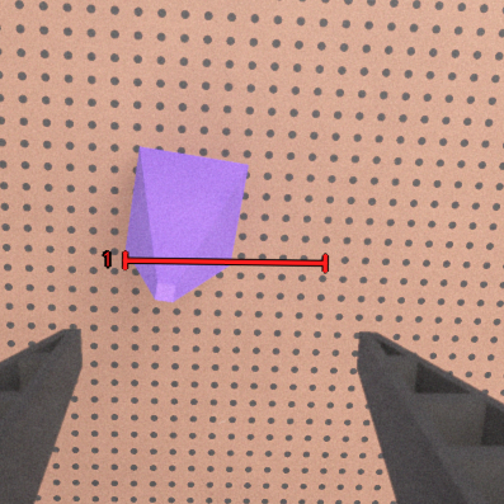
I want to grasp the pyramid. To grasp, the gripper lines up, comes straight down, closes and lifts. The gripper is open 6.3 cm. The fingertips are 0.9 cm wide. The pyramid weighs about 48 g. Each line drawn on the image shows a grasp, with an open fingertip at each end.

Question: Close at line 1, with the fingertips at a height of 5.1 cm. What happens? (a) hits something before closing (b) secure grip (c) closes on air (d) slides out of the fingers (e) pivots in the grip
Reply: b
